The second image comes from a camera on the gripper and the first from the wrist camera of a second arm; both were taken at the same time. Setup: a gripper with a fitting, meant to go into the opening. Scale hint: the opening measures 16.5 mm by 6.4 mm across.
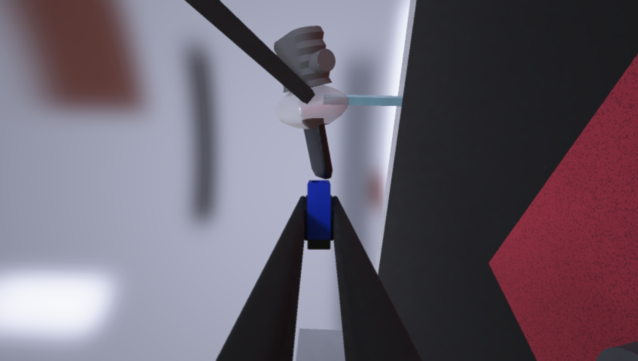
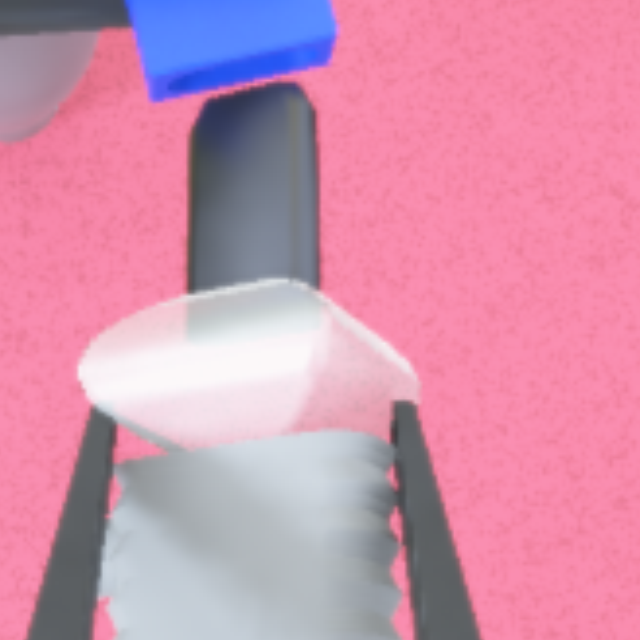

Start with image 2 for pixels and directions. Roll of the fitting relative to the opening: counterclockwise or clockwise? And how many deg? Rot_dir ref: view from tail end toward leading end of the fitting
Counterclockwise, 29 degrees

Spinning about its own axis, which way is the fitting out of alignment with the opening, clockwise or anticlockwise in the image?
It's out anticlockwise.

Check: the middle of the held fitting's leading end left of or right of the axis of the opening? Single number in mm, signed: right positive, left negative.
0.3

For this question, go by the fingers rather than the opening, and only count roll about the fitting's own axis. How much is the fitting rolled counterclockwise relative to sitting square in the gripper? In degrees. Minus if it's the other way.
27

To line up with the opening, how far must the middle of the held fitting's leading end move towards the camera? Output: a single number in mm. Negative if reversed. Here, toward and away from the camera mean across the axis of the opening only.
2.0

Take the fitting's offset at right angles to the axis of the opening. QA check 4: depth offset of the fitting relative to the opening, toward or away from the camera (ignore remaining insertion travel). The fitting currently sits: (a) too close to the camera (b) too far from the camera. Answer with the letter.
b

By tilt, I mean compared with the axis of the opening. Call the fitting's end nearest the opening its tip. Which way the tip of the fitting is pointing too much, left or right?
It points too much to the right.

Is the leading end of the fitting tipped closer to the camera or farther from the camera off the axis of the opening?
Farther
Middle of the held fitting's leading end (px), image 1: x=323, y=176
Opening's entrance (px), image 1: x=318, y=181
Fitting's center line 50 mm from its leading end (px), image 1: x=301, y=61
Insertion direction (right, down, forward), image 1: [0.00, 1.00, 0.07]
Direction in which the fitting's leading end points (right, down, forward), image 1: [0.19, 0.93, 0.31]
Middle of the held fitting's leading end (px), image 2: x=252, y=96
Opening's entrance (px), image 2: x=243, y=70
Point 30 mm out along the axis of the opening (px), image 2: x=312, y=347
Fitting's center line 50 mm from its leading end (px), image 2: x=252, y=570
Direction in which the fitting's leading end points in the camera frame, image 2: [0.00, -0.90, 0.43]
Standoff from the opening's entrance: 2.3 mm
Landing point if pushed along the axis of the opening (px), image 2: x=247, y=75
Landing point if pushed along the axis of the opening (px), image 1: x=323, y=181

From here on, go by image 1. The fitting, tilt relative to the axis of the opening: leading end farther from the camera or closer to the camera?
Farther

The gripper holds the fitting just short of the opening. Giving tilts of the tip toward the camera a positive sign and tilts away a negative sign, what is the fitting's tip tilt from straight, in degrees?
-14°
